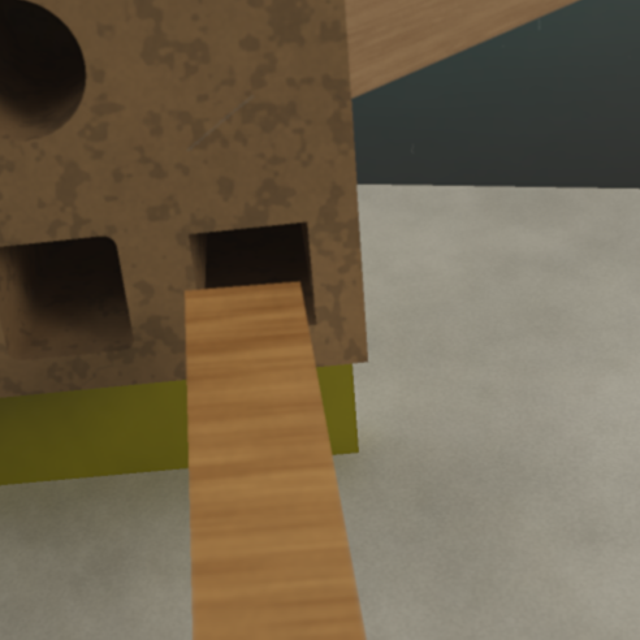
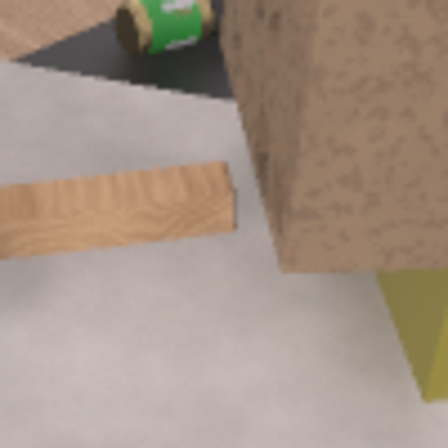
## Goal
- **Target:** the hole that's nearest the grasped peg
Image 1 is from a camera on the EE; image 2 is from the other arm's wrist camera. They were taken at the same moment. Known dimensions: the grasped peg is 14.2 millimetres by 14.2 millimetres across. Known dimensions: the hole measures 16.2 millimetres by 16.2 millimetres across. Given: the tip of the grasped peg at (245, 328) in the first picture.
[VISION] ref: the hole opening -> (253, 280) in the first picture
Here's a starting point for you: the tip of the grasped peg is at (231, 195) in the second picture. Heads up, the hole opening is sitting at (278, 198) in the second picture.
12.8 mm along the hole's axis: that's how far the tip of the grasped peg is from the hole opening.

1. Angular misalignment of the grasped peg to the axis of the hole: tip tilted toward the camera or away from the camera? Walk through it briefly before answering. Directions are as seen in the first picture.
Tip at (245, 328)
30 mm back along its center line: (263, 505)
If it were straight, that would be at (250, 479)
The difference has a component of 28.0 px away from the camera
At about 7.77 px/mm, that's 28.0 / 7.77 = 3.6 mm
Its back end leans asin(3.6 / 30) = 7° that way, so its tip points toward the camera
=> toward
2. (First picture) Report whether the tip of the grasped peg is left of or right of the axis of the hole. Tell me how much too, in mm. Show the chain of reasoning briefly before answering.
Tip at (245, 328), hole at (253, 280)
Gap along the axis ≈ 12.8 mm
Pushed straight in, it lands at (243, 280)
Its miss has a component of 10.3 px left
Scale that way ≈ 7.24 px/mm
Offset = 10.3 / 7.24 = 1.4 mm
=> left, 1.4 mm
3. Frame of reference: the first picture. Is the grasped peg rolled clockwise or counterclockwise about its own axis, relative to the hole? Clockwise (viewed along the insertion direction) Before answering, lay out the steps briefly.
Across its tip, its midline runs from (195, 332) to (294, 324)
Matched to the hole, that would run from (196, 334) to (294, 322)
So it's rolled about 3° clockwise
=> clockwise
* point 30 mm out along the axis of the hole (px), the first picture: (260, 405)
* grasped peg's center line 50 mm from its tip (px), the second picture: (51, 217)
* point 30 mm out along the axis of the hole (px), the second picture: (170, 199)
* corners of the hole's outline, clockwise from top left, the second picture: (276, 158), (286, 192), (280, 239), (270, 204)
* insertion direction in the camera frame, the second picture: [0.96, 0.03, 0.26]
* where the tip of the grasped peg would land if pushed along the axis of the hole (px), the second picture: (277, 195)
